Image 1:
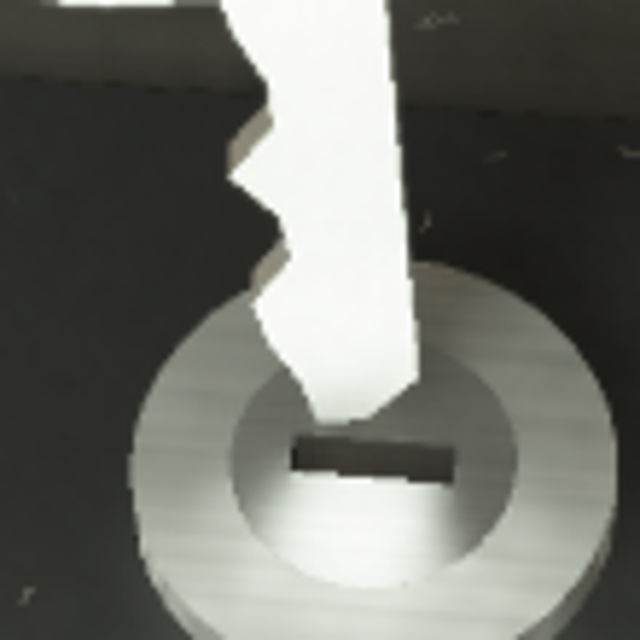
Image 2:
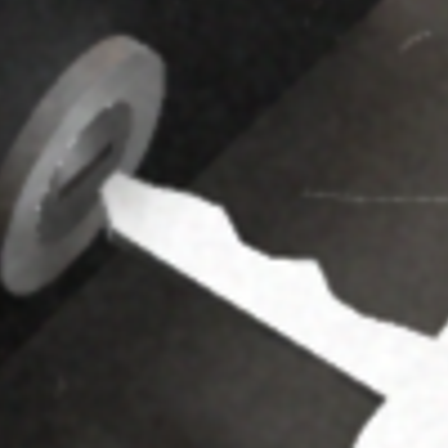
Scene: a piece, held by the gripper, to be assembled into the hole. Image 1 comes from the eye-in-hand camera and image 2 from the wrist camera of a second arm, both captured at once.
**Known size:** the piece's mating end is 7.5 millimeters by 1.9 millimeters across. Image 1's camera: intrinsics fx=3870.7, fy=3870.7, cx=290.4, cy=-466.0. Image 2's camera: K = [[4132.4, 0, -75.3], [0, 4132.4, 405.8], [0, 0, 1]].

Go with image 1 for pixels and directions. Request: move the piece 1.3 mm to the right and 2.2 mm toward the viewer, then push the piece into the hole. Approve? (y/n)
No. Tilt the piece's tail end 3° toward the viewer, pivoting on its tip. Twist it 7° clockwise, as seen from its tail end. Then make that move, and guide it straight in.

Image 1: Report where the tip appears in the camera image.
(341,403)

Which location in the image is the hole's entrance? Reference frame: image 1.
(373,459)

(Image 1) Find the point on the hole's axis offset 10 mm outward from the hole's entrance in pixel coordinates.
(365,335)

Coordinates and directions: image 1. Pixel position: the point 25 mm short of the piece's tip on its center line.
(301,46)

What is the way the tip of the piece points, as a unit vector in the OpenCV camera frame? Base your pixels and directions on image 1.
[0.08, 0.76, 0.65]

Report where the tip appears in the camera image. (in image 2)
(107,187)

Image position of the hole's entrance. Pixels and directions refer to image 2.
(84,173)

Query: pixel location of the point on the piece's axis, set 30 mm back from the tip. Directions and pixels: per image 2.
(415,375)

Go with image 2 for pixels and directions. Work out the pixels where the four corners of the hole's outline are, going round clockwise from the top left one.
(59,189), (112,139), (109,157), (55,207)

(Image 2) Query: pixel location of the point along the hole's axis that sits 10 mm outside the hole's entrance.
(184,233)

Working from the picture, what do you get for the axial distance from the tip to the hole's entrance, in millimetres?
1.4 mm

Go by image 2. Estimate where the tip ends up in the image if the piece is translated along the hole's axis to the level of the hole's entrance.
(92,178)

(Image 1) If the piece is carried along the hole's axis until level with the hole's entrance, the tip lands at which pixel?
(342,421)
